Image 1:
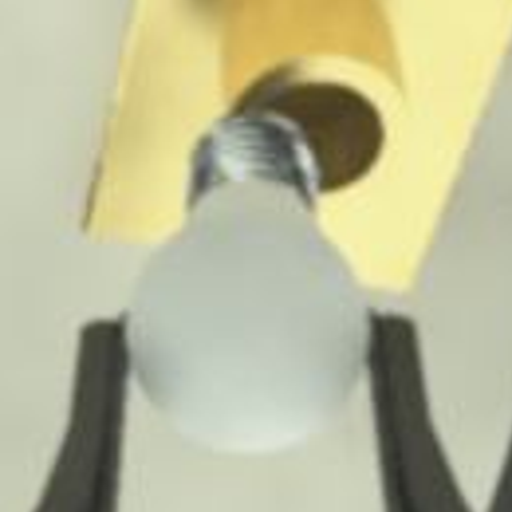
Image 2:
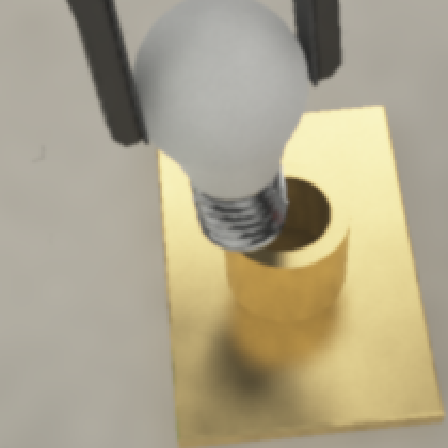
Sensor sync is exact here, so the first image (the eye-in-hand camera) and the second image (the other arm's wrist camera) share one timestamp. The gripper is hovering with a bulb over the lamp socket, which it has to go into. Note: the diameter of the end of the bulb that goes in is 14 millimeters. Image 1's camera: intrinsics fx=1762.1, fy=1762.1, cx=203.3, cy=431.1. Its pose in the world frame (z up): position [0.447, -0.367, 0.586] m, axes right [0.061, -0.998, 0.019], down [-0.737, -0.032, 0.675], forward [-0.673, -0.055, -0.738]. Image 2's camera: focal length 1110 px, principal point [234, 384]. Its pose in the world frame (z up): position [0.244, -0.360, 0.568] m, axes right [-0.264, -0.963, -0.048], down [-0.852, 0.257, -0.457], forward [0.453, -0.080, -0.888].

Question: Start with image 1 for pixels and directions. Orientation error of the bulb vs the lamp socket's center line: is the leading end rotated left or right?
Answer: Right

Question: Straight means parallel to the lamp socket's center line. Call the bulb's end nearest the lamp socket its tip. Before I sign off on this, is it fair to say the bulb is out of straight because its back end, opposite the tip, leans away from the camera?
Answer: No

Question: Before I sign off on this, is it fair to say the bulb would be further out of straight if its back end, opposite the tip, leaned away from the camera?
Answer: No
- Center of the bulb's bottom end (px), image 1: [252, 164]
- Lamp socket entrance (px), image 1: [317, 139]
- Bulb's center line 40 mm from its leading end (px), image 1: [245, 406]
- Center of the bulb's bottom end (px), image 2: [243, 217]
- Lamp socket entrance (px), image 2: [285, 213]
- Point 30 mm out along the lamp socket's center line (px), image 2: [283, 79]
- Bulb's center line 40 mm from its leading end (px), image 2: [209, 21]
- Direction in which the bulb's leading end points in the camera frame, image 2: [0.11, 0.46, 0.88]
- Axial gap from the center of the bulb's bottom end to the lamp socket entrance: 0.3 cm
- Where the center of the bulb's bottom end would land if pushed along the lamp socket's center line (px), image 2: [243, 230]
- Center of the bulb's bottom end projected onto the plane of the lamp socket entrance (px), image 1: [251, 145]

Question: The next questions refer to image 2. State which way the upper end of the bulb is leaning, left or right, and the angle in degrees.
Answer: Left, 3 degrees

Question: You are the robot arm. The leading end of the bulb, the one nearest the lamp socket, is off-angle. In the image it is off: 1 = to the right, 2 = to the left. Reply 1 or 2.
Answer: 1

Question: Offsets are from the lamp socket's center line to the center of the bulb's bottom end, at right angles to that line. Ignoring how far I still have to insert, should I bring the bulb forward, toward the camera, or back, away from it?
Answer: I should bring it back.

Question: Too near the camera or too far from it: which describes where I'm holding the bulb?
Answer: Too near the camera.
